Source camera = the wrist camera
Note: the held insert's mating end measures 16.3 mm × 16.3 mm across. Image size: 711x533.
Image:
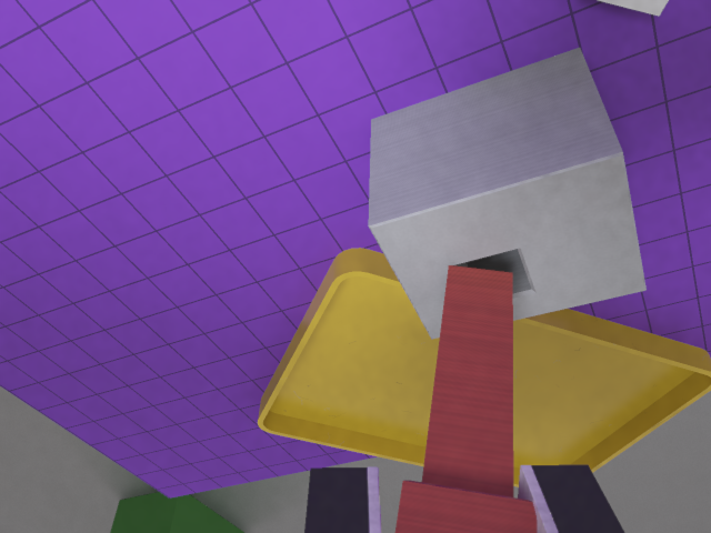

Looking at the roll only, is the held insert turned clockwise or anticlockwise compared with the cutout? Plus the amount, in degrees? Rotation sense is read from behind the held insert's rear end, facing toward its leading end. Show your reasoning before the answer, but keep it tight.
Across its leading end, its midline runs from (447, 288) to (506, 295)
Matched to the cutout, that would run from (448, 297) to (505, 286)
So it's rolled about 23° clockwise
Final answer: 23° clockwise
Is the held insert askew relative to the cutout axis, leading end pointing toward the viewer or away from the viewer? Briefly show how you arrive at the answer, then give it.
If it were straight, the held insert would be seen about 49° from end-on
It's seen about 39° from end-on
Its rear end leans 49 - 39 = 10° toward the viewer, so its leading end points away from the viewer
Final answer: Away
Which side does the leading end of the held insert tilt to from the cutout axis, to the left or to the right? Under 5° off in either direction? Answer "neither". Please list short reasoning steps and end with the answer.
Leading end at (476, 292)
50 mm back along its center line: (466, 445)
If it were straight, that would be at (499, 469)
The difference has a component of 27.6 px to the left
At about 4.86 px/mm, that's 27.6 / 4.86 = 5.7 mm
Its rear end leans asin(5.7 / 50) = 7° that way, so its leading end points to the right
Final answer: Right
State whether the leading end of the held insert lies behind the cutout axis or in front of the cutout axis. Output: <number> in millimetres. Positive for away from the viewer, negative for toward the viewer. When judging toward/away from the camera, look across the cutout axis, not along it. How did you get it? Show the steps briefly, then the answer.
Leading end at (476, 292), cutout at (494, 279)
Gap along the axis ≈ 3.4 mm
Pushed straight in, it lands at (475, 282)
Its miss has a component of 0.4 px away from the viewer
Scale that way ≈ 2.5 px/mm
Offset = 0.4 / 2.5 = 0.2 mm
Final answer: +0.2
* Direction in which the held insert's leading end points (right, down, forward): [0.18, -0.60, 0.78]
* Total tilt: 12°
